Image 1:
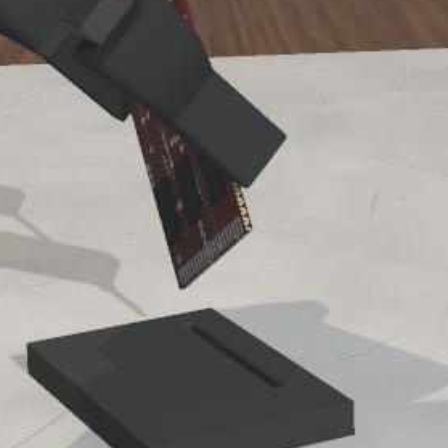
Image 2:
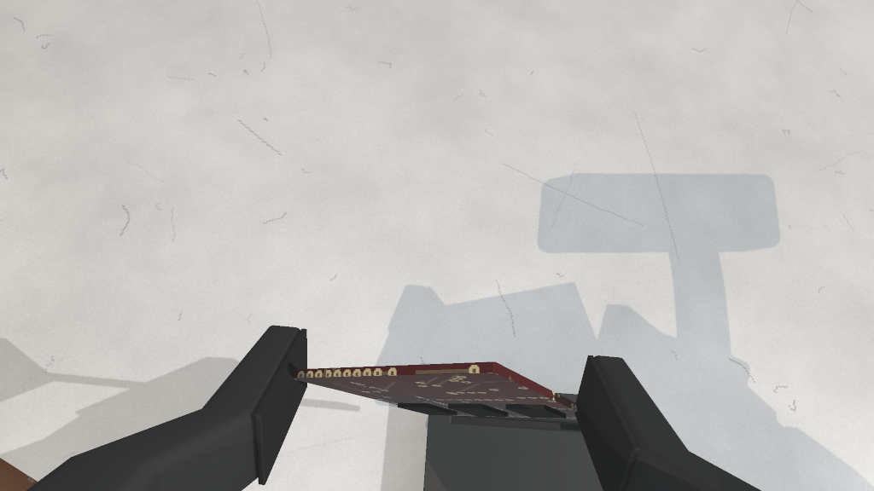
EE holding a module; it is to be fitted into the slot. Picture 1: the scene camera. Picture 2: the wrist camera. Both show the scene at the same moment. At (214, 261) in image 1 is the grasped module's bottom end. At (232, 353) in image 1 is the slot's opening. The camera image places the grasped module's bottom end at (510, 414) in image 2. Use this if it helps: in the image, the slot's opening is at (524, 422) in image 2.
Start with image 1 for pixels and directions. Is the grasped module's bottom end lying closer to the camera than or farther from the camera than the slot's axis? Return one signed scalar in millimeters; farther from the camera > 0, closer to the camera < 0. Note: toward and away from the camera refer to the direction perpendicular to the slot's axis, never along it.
7
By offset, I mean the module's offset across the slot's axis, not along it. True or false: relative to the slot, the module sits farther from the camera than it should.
True
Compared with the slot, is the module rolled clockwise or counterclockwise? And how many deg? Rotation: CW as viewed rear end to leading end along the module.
1.1° clockwise
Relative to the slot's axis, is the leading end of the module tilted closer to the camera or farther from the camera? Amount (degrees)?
31.8° closer
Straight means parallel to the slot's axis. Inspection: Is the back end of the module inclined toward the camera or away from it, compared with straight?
The back end is inclined 31.8° away from the camera.
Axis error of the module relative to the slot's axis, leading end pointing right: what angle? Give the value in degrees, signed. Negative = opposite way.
14.1
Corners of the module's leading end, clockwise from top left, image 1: (179, 289), (246, 231), (252, 230), (186, 288)
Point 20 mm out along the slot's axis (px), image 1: (230, 267)
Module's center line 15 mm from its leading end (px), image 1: (197, 198)
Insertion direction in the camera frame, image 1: [0.04, 0.98, 0.20]
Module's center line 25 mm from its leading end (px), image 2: (466, 399)
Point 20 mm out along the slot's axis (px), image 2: (541, 417)
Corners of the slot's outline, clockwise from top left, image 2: (451, 414), (595, 423), (595, 431), (451, 421)
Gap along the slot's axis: 19 mm
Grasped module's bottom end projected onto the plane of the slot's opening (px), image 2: (497, 419)
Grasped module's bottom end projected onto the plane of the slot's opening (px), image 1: (217, 341)
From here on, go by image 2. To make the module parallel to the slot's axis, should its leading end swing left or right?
Left
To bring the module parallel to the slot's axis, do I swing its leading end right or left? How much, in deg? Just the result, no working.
34.4° left
